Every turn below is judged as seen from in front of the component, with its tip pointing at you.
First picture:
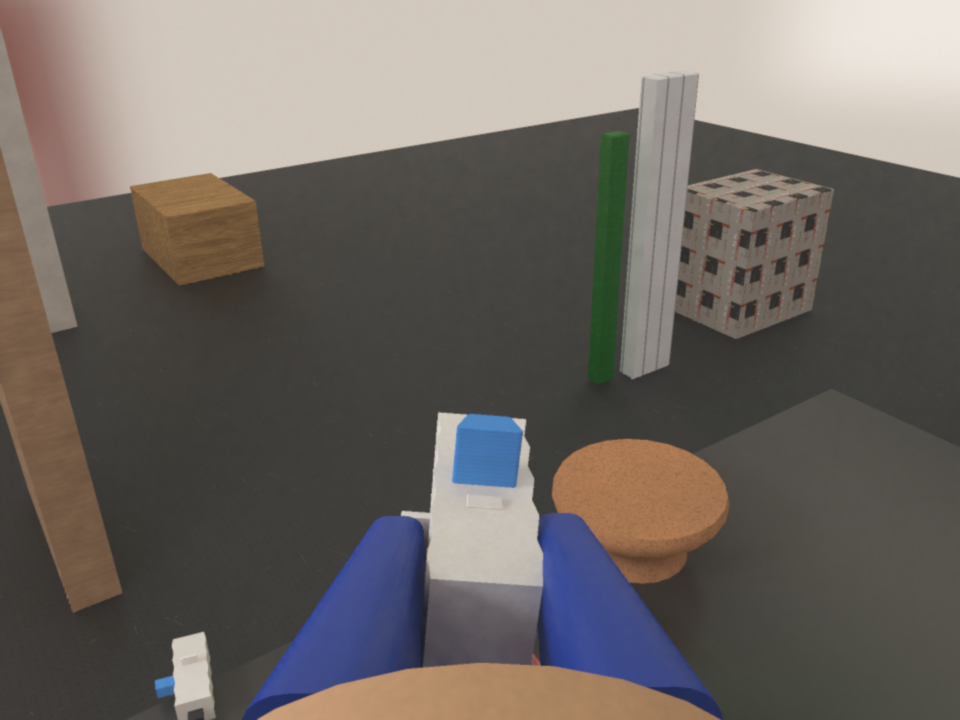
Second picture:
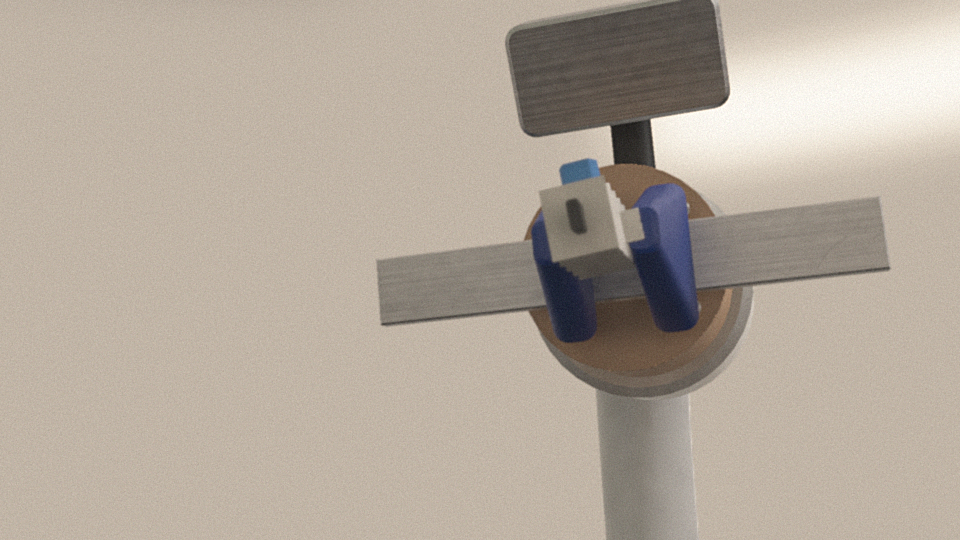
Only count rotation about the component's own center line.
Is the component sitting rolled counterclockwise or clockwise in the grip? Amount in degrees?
Counterclockwise, 6 deg
